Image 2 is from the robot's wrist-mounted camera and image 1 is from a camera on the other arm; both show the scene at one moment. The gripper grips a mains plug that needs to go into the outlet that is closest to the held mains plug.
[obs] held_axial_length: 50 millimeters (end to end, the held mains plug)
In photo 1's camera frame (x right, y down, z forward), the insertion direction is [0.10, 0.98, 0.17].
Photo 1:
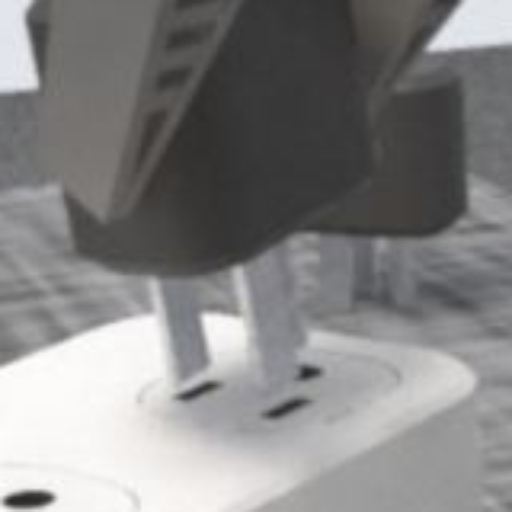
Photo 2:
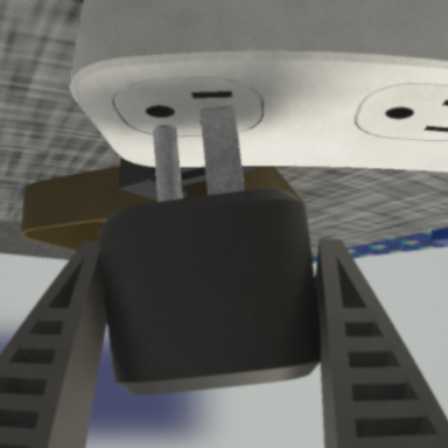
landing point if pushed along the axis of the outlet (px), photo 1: (262, 389)
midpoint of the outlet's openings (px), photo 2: (189, 110)
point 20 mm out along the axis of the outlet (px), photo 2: (185, 206)

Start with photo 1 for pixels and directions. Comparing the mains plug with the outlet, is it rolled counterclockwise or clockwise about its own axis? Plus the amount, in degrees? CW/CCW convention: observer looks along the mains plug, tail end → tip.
0.0°
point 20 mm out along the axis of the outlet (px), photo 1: (256, 221)
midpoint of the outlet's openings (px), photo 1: (268, 386)
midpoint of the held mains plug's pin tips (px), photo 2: (194, 124)

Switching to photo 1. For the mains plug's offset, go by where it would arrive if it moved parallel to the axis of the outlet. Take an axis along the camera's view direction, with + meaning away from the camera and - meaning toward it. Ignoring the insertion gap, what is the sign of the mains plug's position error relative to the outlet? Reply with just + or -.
-

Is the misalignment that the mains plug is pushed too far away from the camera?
No

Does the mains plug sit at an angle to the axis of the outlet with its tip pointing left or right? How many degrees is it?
6.7° right

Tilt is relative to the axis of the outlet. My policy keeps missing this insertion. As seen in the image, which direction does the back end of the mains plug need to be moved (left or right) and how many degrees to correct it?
Right, 6.7 degrees
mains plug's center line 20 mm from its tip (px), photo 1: (228, 202)
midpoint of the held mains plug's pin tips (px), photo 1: (260, 363)

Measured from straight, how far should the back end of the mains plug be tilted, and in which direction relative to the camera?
3.1°, away from the camera

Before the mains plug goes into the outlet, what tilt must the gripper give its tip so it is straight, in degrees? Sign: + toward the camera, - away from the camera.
+3.1°
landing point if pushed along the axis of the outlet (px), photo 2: (194, 110)
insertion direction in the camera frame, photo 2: [0.00, -1.00, 0.06]

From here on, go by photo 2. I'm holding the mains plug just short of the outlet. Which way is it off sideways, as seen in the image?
Right.

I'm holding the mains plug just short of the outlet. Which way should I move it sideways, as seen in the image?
Left.
